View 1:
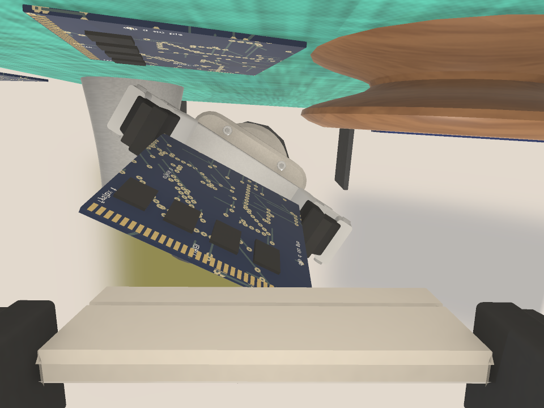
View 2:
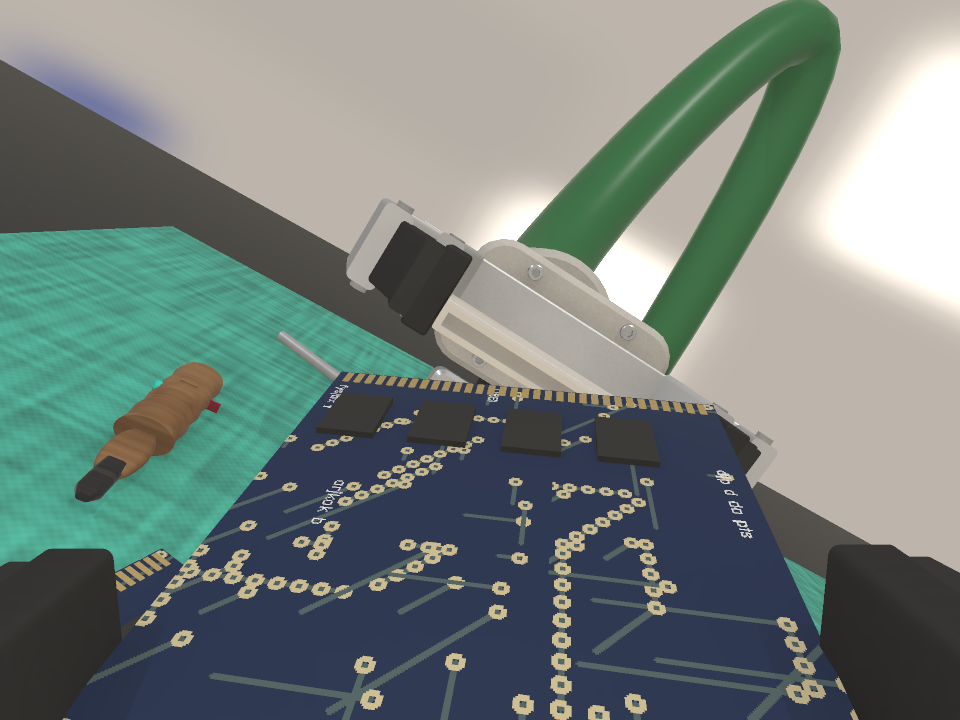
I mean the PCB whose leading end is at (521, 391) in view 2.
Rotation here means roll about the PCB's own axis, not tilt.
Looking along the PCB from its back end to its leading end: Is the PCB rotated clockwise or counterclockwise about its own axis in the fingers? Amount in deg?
2° clockwise
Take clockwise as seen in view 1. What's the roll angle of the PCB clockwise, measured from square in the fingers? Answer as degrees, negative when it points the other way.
-2
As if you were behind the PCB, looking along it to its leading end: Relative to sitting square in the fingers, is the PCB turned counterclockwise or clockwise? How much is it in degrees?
2° clockwise
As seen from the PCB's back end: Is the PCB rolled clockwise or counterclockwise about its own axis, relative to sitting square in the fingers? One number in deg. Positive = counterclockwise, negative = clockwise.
-2
